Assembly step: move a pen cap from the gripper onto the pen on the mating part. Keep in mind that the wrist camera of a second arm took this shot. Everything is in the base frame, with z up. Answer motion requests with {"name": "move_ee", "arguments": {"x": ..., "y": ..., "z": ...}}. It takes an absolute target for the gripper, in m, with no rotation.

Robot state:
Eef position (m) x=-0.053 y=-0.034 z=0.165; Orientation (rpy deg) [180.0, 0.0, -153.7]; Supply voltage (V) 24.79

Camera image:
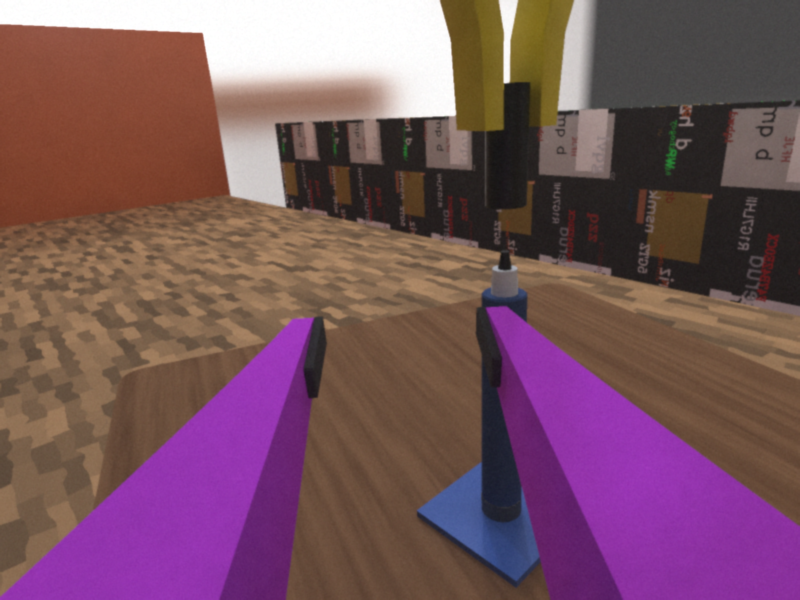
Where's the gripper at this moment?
x=-0.053 y=-0.034 z=0.165
